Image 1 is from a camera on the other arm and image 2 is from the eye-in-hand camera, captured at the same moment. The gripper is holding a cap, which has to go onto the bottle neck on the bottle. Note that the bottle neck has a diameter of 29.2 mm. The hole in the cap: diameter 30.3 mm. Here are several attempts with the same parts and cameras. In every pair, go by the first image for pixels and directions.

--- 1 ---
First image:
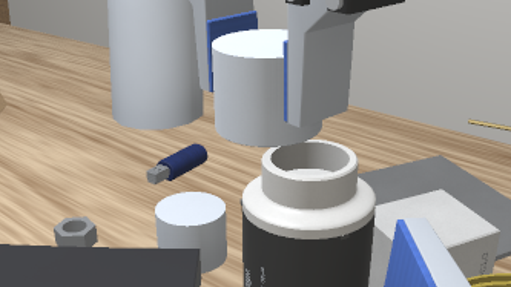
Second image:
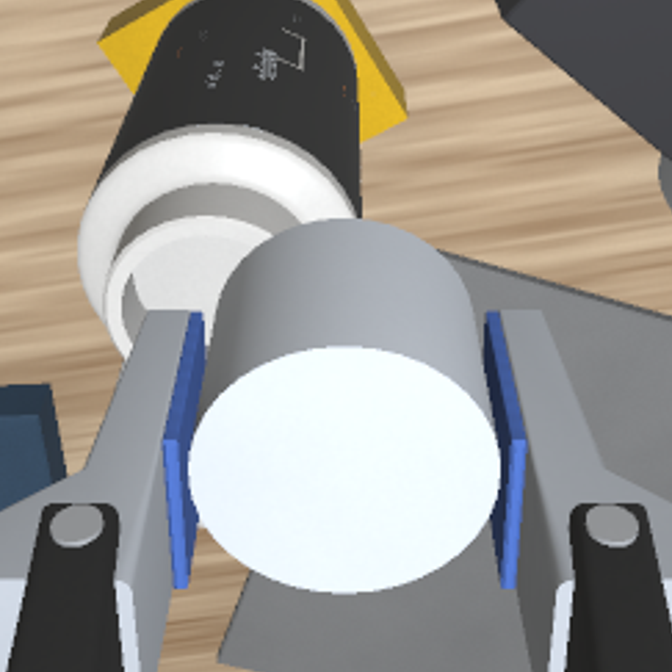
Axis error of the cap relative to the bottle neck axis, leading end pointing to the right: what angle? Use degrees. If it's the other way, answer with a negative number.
0

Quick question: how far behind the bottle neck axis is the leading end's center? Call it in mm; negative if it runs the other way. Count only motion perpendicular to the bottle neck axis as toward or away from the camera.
12.7

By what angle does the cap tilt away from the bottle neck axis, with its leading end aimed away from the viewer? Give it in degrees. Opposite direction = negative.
0

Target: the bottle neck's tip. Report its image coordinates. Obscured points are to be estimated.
[310, 157]

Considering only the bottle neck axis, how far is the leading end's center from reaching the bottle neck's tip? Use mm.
5.0 mm

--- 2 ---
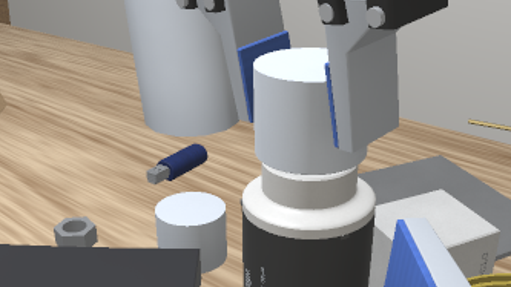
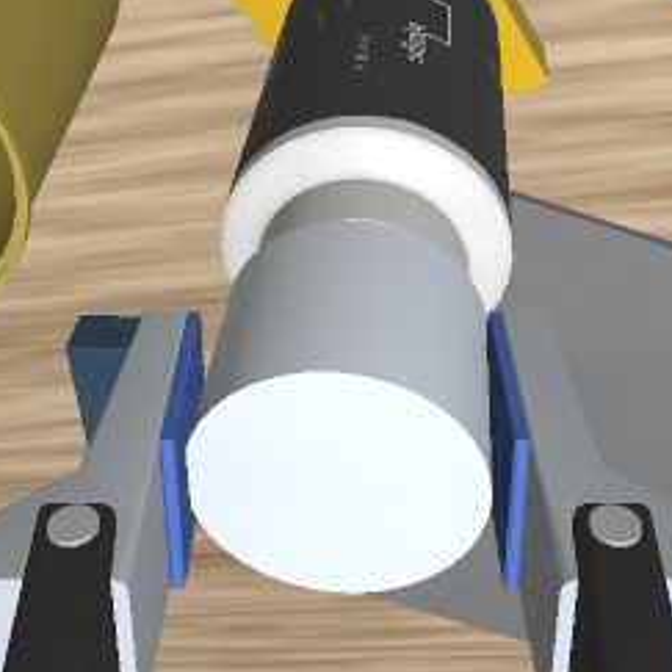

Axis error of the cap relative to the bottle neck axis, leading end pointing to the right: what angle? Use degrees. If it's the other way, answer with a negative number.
0

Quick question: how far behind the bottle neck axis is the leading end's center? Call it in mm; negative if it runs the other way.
0.2

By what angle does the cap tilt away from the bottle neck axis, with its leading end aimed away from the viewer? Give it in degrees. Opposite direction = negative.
0

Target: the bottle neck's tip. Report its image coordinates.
[310, 157]

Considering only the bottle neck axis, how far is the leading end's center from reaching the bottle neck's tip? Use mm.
2.2 mm

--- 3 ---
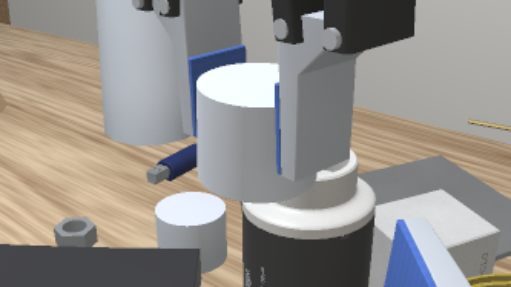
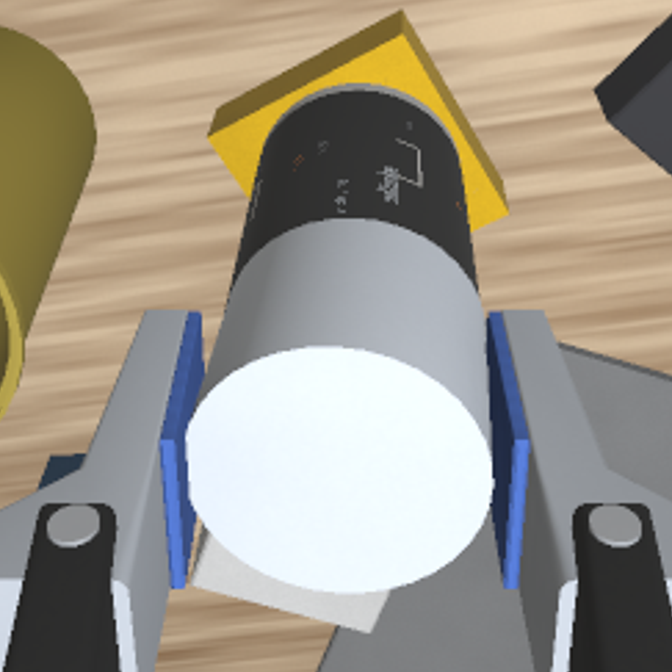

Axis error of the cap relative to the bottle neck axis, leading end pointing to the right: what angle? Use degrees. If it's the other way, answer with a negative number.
-2

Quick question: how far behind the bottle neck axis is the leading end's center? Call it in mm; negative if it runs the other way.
-13.0

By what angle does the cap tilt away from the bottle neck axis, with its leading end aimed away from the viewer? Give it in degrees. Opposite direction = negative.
2

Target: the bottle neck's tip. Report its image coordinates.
[310, 157]

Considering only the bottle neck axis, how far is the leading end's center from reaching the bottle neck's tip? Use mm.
1.0 mm

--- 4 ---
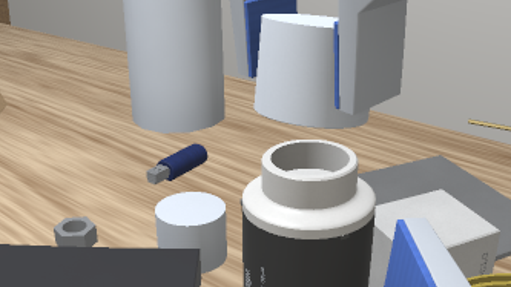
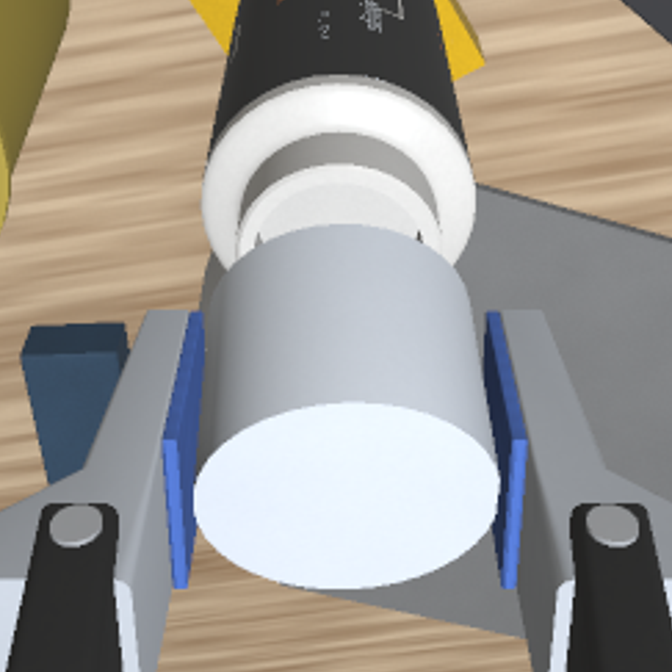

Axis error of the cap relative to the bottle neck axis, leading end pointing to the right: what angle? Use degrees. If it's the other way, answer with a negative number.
-5

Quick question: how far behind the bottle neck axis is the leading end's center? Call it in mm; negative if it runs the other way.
0.1

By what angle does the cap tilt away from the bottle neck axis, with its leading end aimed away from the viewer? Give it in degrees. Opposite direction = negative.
-8

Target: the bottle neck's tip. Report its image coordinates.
[310, 157]

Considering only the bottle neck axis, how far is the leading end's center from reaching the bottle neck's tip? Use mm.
14.1 mm

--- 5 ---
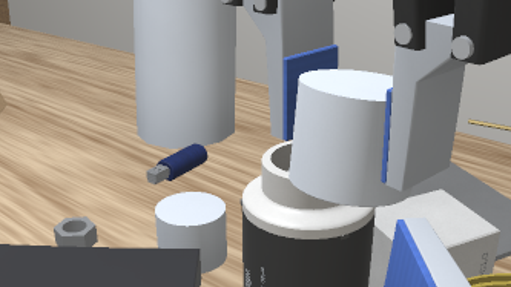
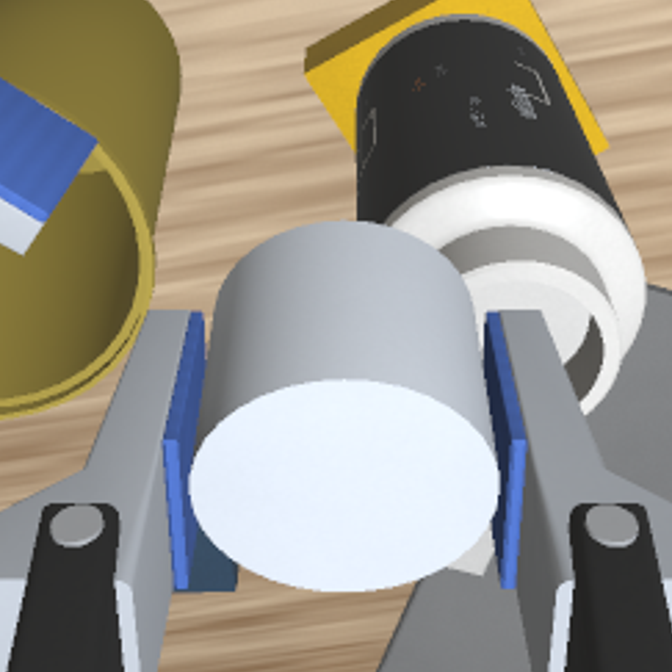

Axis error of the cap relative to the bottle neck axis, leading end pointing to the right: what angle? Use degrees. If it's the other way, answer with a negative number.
-5

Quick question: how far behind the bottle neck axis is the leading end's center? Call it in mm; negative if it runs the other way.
-20.8

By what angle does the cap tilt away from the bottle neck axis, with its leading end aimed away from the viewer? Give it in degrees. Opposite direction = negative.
-6

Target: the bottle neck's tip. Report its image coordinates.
[310, 157]

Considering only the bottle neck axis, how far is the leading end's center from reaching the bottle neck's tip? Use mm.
2.6 mm
